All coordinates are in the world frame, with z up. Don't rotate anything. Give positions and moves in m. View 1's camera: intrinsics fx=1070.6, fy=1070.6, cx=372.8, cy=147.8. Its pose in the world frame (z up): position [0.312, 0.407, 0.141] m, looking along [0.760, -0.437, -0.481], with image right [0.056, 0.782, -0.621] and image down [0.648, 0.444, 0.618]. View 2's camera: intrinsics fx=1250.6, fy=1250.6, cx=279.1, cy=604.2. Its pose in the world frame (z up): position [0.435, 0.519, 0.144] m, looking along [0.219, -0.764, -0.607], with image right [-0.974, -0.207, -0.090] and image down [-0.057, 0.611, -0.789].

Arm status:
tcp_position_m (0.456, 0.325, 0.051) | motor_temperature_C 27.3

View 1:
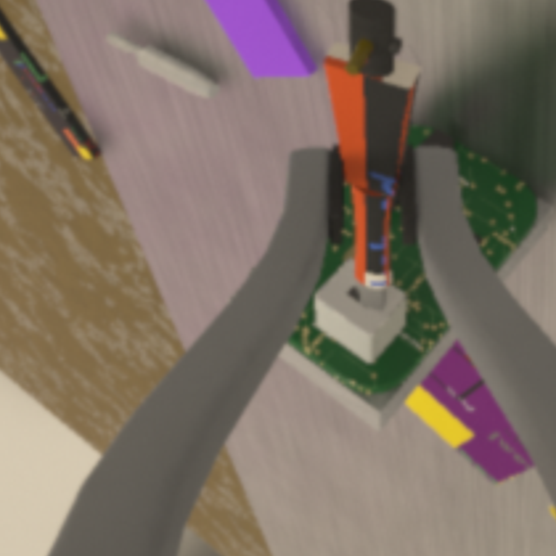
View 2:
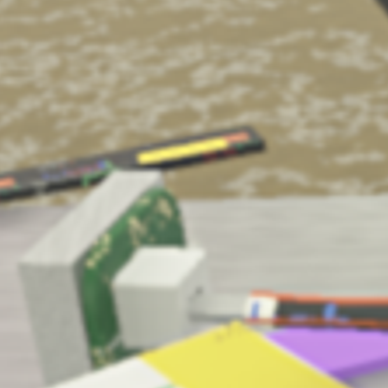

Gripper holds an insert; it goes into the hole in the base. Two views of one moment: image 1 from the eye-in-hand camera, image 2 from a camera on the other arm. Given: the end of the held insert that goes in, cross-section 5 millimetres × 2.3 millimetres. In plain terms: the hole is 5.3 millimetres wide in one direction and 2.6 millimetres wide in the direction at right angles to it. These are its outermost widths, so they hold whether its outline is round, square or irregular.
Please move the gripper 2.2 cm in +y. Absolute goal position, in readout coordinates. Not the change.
(0.456, 0.347, 0.051)
